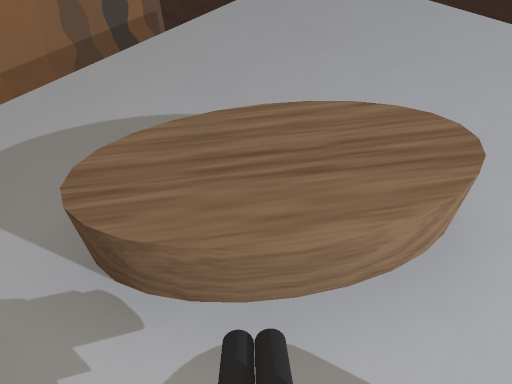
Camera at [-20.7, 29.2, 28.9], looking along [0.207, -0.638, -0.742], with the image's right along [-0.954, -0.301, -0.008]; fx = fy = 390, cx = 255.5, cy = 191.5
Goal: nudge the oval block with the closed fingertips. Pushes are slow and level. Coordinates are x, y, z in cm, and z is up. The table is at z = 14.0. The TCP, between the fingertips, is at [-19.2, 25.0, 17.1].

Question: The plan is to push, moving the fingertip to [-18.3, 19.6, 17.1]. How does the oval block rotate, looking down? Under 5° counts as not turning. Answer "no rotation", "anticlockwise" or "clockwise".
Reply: no rotation

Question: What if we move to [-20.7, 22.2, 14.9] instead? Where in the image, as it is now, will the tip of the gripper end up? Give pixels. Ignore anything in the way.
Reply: [314, 310]

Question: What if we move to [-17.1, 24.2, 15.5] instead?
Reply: [203, 323]
